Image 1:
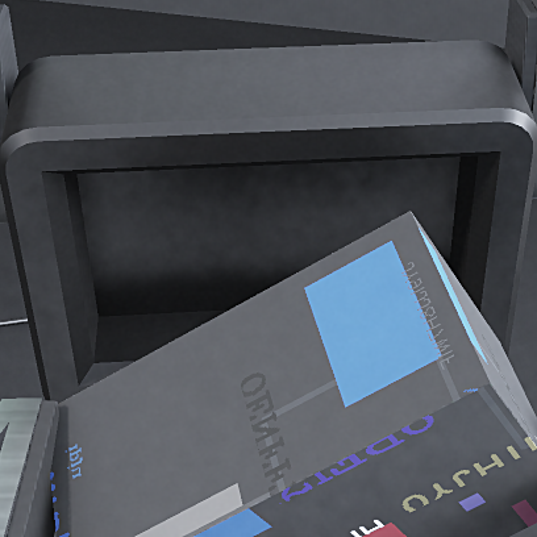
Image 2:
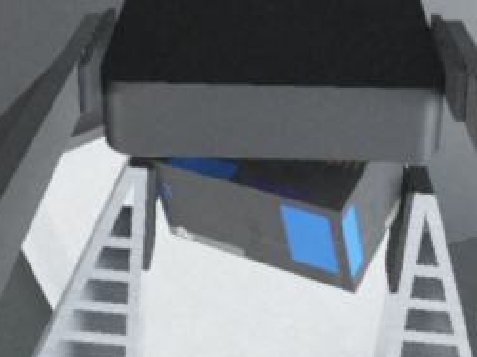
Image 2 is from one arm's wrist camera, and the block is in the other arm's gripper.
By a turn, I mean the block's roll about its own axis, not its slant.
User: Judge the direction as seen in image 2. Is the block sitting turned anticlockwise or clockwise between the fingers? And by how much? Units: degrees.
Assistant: clockwise, 27°

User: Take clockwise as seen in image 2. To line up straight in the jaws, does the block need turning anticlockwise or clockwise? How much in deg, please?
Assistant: anticlockwise, 27°

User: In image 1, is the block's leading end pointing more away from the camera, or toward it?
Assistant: away

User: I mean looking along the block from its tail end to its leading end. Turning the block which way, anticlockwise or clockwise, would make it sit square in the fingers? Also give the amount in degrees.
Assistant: clockwise, 27°
